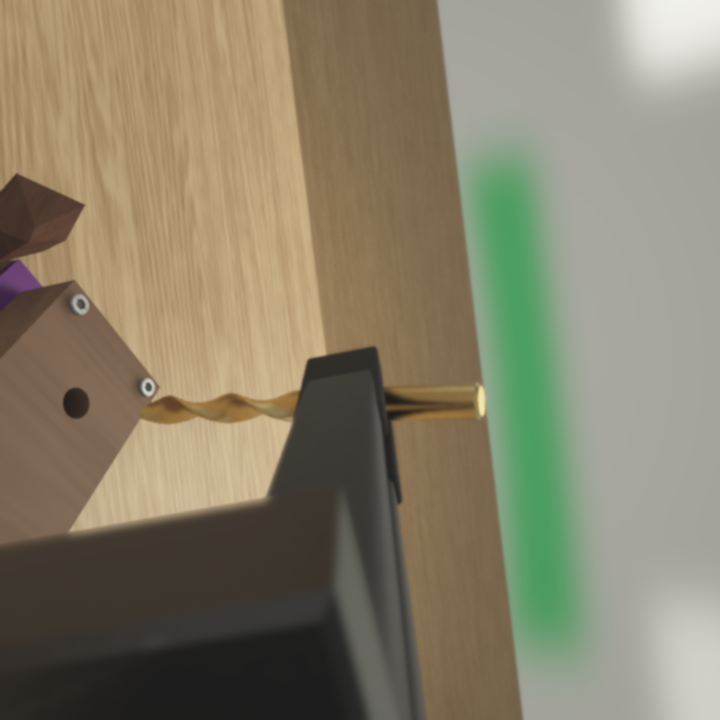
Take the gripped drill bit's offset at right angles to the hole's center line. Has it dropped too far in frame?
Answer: Yes
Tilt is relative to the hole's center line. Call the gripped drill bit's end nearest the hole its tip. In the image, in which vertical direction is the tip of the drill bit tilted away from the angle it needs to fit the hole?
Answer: Up
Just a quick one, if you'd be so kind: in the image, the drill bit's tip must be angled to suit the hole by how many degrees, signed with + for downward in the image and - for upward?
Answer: +3°
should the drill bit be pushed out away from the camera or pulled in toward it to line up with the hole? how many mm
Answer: pushed out away from the camera, 2.9 mm
